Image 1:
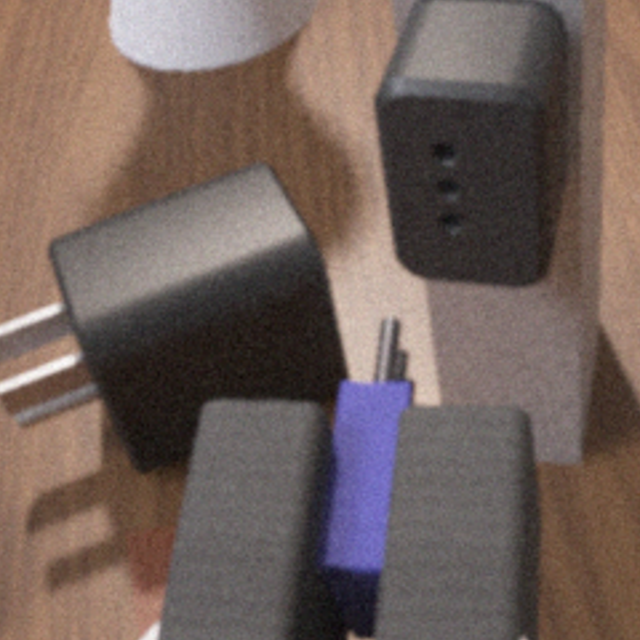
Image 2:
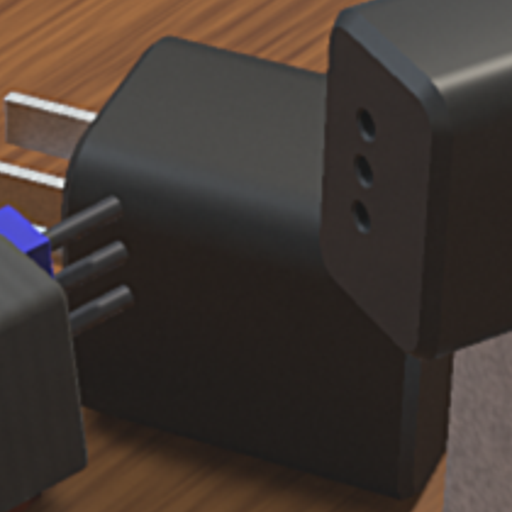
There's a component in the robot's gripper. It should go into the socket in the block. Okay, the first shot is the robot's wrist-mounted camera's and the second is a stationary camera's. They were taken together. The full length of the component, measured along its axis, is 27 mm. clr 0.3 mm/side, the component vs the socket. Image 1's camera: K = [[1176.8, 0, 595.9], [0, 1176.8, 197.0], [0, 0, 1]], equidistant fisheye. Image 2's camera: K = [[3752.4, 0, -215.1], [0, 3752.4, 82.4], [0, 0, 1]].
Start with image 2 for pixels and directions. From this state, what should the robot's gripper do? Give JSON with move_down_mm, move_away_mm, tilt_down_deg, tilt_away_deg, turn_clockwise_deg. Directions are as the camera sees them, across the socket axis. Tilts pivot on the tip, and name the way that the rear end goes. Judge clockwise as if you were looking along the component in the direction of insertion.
{"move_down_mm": 0.0, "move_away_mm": 0.0, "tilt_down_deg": -8, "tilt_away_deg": 0, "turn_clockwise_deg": 1}
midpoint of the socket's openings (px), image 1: [447, 189]
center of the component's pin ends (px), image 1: [399, 353]
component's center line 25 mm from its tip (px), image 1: [372, 590]
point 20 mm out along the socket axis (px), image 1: [409, 320]
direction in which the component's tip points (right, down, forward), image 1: [0.00, -0.74, 0.67]
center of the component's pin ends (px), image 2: [121, 251]
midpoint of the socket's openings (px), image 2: [363, 171]
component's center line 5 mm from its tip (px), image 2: [74, 276]
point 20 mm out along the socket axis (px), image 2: [166, 237]
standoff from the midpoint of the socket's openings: 24 mm
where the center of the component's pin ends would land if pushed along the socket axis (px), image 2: [363, 170]
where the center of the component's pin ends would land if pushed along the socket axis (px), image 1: [447, 189]
